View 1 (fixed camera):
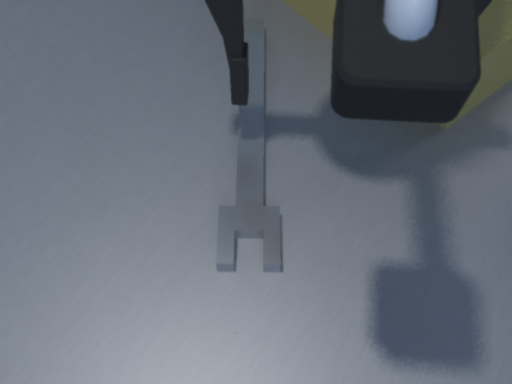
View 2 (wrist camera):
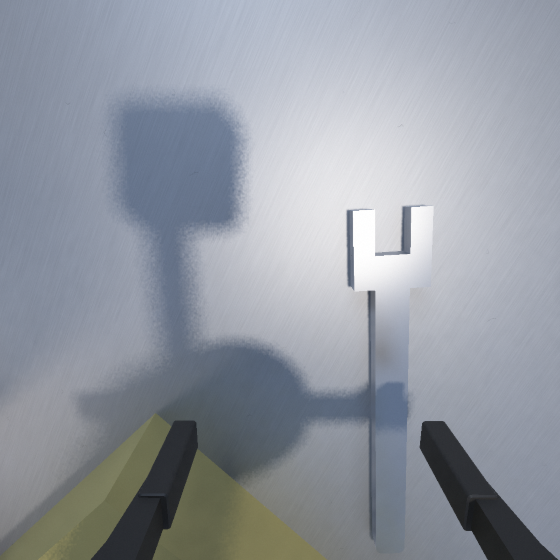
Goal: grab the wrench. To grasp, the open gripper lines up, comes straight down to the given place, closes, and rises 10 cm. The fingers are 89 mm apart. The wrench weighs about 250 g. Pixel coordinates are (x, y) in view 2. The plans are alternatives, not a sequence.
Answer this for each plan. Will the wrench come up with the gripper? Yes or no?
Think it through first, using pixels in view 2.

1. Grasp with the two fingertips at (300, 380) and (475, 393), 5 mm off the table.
Way in: clear.
The fingers overlap it by 4 mm from their tips.
Width at the pads: 17 mm
Once gripped, the pads press on it about 5° from head-on.
Weight: about 250 g
Center of mass: (388, 381), 3 mm horizontally from the middle of where it's gripped
The pads can hold that.
Answer: Yes

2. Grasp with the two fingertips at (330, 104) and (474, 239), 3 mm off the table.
Way in: clear.
The fingers overlap it by 6 mm from their tips.
They only catch its edge, so the first finger pushes it aside.
Answer: No
